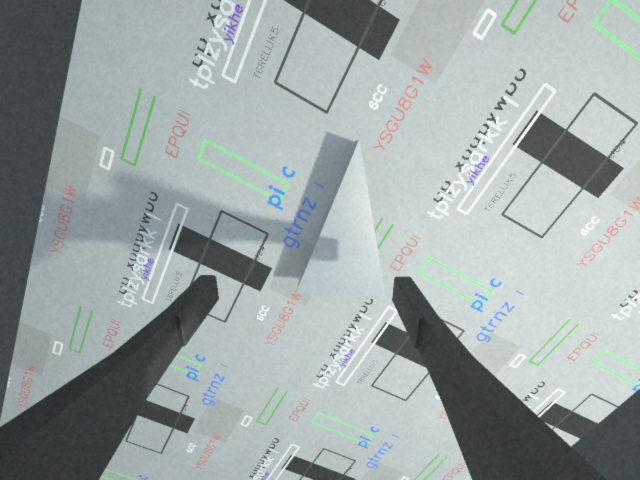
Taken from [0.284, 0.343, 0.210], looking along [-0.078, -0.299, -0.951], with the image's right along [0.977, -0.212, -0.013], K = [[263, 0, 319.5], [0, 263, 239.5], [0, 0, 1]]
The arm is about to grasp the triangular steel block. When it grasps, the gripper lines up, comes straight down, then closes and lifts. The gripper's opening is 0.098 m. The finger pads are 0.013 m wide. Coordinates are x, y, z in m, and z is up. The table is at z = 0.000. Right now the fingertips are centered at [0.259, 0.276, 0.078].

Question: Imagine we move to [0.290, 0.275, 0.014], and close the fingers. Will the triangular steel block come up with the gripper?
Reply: Yes

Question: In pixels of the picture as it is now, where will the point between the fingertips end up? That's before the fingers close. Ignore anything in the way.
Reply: [349, 242]
